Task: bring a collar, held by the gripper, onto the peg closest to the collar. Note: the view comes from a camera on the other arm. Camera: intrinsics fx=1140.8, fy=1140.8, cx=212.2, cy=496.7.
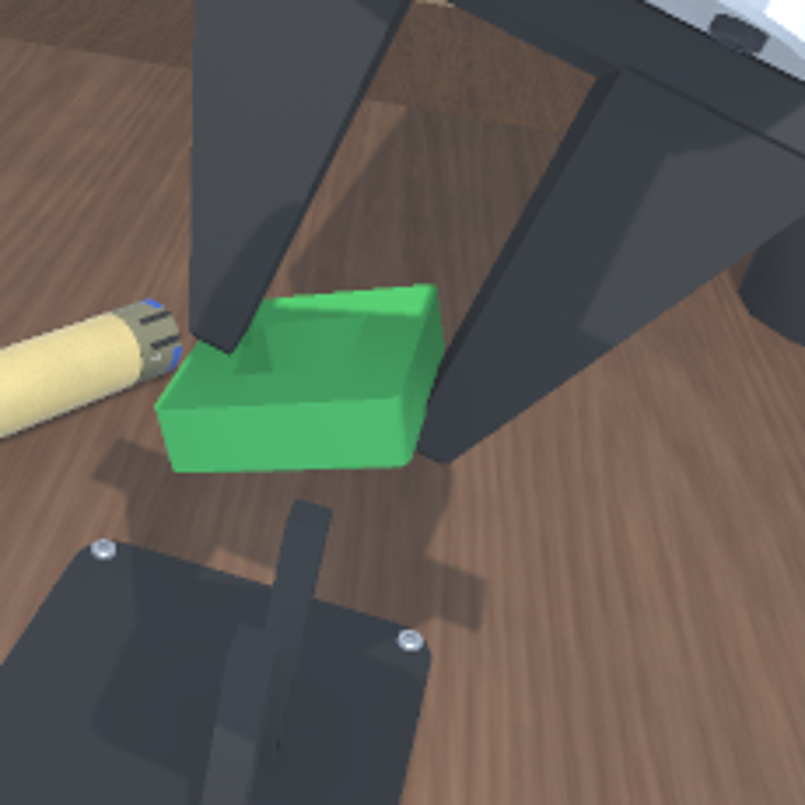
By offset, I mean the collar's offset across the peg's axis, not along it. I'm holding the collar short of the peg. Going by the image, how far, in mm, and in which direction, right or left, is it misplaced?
1 mm, right
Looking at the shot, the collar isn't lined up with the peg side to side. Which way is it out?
Right
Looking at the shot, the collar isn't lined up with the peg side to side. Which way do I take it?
Left
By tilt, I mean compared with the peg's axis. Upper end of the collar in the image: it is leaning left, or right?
left
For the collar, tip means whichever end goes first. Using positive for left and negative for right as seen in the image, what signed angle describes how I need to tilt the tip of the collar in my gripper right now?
20°
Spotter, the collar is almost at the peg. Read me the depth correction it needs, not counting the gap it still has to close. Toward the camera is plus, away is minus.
-1 mm
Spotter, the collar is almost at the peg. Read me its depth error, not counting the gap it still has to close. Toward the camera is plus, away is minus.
+1 mm
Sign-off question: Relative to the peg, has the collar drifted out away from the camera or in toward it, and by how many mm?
In toward the camera, 1 mm
